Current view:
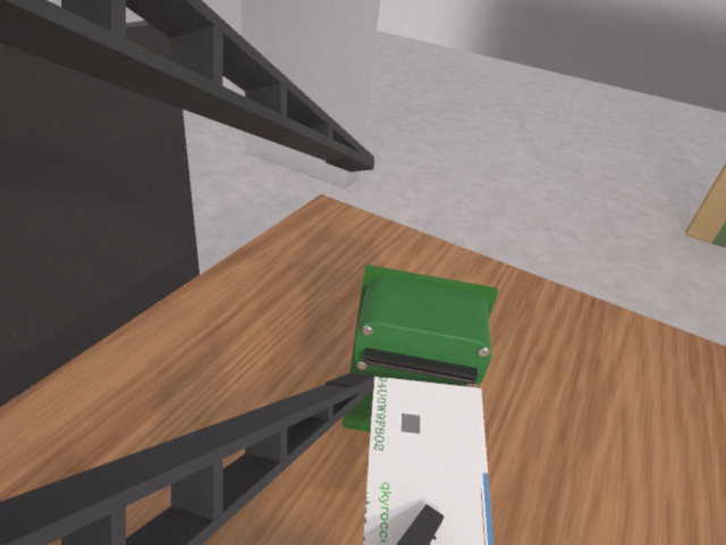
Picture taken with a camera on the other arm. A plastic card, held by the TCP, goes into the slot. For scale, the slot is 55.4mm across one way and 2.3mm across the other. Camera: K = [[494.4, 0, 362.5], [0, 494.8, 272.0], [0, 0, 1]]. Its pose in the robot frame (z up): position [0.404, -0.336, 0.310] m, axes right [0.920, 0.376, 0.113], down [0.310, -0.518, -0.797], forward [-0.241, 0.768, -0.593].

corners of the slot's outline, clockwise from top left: (367, 358), (473, 378), (472, 381), (366, 361)
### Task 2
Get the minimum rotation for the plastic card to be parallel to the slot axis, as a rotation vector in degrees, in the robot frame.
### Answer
[-14, -4, -5]
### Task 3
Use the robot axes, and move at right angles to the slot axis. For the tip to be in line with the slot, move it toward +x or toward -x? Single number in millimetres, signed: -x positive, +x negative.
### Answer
4.4
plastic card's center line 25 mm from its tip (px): (428, 431)
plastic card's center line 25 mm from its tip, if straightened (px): (425, 423)
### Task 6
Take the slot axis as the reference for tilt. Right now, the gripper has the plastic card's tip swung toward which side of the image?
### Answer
Left
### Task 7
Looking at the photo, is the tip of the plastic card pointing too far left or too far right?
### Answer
It's pointing too far left.
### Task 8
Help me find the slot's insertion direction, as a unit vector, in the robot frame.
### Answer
[-0.24, 0.97, 0.00]
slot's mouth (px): (419, 370)
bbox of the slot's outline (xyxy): [366, 358, 473, 381]
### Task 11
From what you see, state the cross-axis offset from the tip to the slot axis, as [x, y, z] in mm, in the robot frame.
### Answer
[-4.4, -1.1, 0.0]
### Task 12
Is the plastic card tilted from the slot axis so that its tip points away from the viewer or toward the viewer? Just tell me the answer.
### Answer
toward
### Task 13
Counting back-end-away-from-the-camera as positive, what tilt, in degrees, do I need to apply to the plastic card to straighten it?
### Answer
-15.2 degrees
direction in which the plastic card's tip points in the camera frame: [0.08, -0.77, 0.63]
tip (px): (427, 382)
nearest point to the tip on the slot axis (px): (418, 381)
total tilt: 15.5°
